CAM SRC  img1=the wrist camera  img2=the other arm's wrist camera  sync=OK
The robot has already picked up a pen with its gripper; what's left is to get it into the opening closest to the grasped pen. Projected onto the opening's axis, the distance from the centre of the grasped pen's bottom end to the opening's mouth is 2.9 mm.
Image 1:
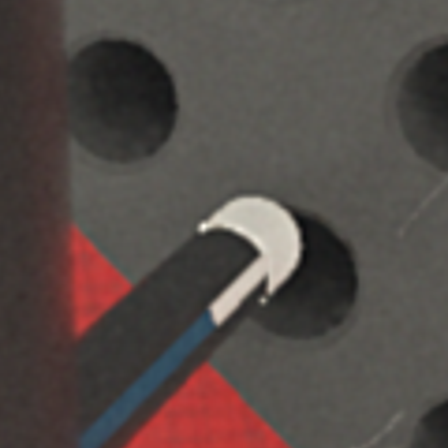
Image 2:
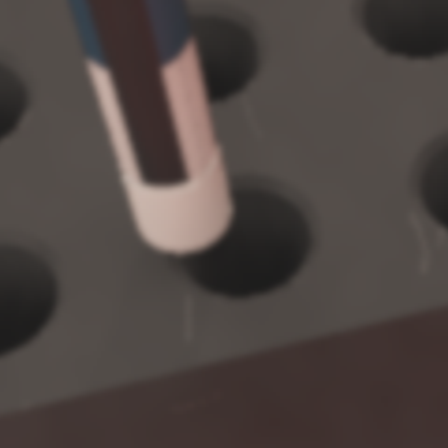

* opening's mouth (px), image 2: (243, 236)
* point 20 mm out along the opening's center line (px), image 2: (221, 127)
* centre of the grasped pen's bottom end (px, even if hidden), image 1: (257, 238)
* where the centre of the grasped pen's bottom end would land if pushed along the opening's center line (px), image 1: (265, 231)
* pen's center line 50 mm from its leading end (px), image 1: (94, 396)
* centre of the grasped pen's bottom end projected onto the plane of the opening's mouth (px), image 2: (189, 232)
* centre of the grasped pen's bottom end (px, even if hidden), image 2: (185, 218)
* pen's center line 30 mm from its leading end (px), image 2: (137, 37)
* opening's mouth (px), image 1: (289, 279)
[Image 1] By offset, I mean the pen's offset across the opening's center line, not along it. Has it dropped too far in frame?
No
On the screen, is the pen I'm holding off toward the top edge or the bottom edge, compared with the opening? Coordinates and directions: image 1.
top
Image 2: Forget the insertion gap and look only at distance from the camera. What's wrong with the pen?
Too far from the camera.
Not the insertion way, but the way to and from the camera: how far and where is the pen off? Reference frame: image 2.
2 mm too far from the camera
